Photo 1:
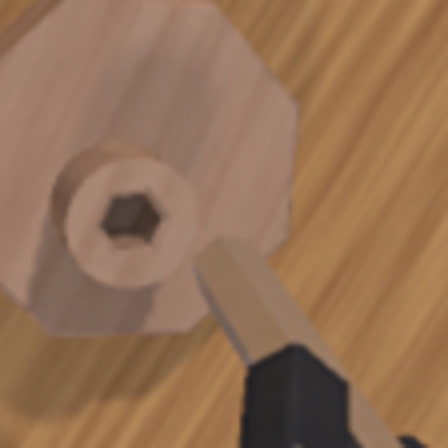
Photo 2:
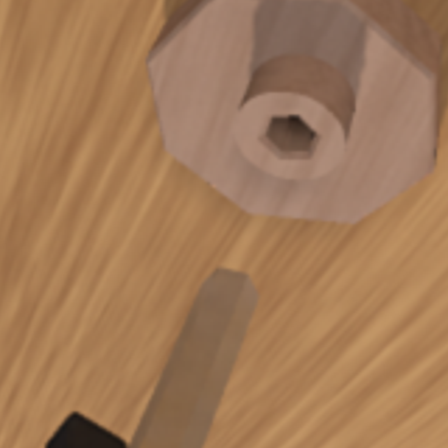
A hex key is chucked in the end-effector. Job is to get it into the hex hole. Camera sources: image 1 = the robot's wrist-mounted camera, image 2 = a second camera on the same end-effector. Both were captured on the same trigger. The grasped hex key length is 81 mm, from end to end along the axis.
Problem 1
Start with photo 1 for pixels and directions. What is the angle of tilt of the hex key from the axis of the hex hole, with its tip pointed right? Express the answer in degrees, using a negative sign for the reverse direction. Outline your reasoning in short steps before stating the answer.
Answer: Tip at (224, 263)
20 mm back along its center line: (274, 340)
If it were straight, that would be at (281, 315)
The difference has a component of 6.3 px left
At about 8.11 px/mm, that's 6.3 / 8.11 = 0.8 mm
Its tail end leans asin(0.8 / 20) = 2° that way, so its tip points right
Answer: 2

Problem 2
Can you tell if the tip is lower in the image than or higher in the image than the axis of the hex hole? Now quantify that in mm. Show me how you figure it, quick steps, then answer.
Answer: Tip at (224, 263), hex hole at (133, 223)
Gap along the axis ≈ 32.9 mm
Pushed straight in, it lands at (152, 197)
Its miss has a component of 24.9 px toward the top of the picture
Scale that way ≈ 6.25 px/mm
Offset = 24.9 / 6.25 = 4.0 mm
Answer: Higher, 4.0 mm

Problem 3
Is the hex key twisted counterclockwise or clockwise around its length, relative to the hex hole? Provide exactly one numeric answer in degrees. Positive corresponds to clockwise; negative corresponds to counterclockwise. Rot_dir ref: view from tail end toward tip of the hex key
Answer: 18

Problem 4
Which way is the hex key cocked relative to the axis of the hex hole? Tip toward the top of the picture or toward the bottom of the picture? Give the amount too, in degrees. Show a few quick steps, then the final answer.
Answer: Tip at (224, 263)
20 mm back along its center line: (274, 340)
If it were straight, that would be at (281, 315)
The difference has a component of 25.5 px toward the bottom of the picture
At about 7.77 px/mm, that's 25.5 / 7.77 = 3.3 mm
Its tail end leans asin(3.3 / 20) = 9° that way, so its tip points toward the top of the picture
Answer: Up, 9°
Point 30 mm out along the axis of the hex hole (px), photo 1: (195, 287)
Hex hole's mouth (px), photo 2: (289, 137)
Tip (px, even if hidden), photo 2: (231, 287)
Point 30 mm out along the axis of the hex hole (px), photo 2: (249, 258)
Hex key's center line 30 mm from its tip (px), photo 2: (176, 421)
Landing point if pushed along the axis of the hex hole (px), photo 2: (276, 154)

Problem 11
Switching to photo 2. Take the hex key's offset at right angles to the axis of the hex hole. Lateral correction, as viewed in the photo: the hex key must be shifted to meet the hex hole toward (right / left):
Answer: Right

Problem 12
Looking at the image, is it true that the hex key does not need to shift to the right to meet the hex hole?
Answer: No
